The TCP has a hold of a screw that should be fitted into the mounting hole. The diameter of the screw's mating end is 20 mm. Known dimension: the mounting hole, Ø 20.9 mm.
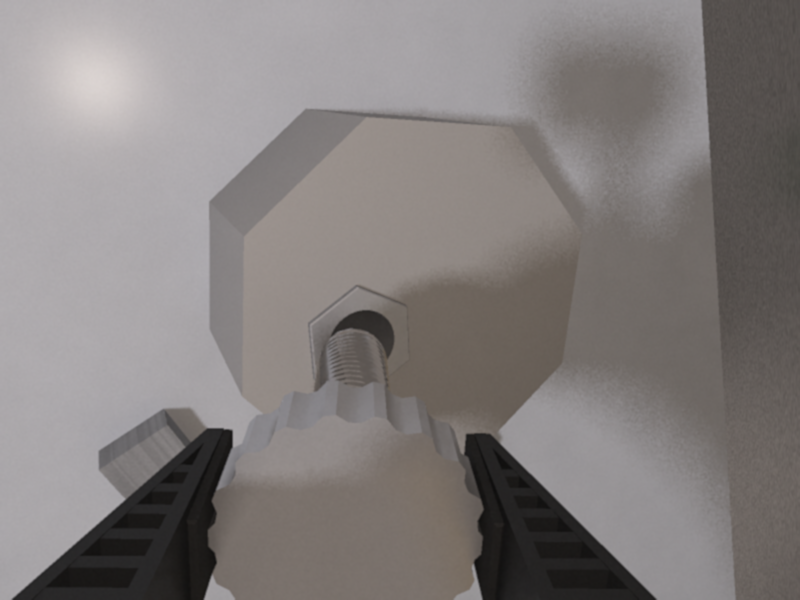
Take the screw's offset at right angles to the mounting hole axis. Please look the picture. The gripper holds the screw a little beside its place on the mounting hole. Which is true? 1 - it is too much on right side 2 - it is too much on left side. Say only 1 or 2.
2
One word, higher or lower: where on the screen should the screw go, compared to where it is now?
higher
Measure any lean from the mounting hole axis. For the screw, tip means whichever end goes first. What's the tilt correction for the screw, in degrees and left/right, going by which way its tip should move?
20.5° left
